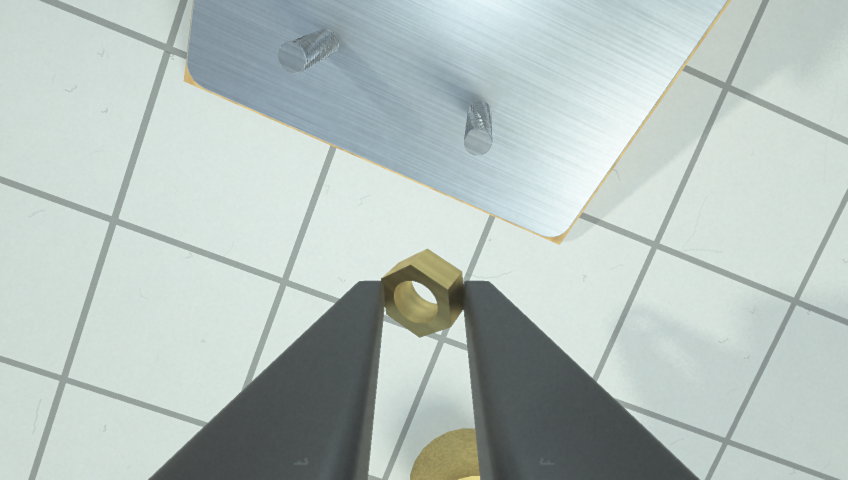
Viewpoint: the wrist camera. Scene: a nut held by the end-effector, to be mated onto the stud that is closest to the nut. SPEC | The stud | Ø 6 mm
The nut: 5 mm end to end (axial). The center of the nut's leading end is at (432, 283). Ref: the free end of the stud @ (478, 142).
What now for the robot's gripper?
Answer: Tilt the nut's tail end 19 degrees right and 3 degrees farther from the camera, pivoting on its leading end. Move the nut 4.7 mm right and 7.1 mm closer to the camera. Then guide it straight on.

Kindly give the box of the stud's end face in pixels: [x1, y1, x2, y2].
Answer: [463, 128, 492, 156]

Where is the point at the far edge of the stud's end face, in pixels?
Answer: (476, 155)

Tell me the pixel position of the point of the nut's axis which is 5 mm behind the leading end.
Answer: (415, 302)

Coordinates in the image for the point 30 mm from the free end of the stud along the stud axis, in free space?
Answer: (474, 208)

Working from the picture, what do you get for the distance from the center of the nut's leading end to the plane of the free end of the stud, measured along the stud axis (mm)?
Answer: 40.2

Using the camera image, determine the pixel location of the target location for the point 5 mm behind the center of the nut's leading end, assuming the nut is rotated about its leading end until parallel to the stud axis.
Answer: (427, 306)

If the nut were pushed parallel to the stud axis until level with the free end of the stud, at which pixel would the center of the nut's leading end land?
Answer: (451, 172)

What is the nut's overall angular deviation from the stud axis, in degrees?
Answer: 20
